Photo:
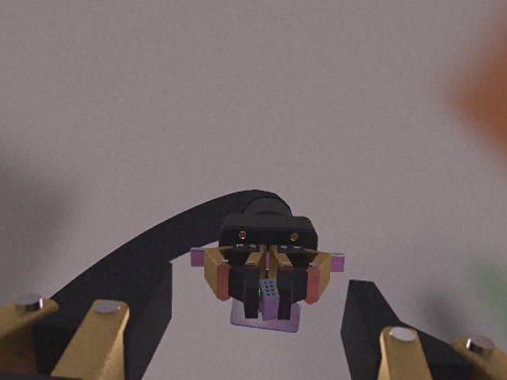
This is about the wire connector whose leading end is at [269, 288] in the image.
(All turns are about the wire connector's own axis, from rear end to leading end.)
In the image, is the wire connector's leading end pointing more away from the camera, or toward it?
toward

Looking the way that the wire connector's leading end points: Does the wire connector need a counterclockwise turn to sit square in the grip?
yes

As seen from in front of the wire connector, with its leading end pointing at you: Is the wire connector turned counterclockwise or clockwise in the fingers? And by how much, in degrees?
counterclockwise, 12°

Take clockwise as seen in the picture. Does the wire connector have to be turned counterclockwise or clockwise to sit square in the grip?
clockwise

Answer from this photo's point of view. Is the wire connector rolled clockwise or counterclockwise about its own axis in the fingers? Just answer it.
counterclockwise
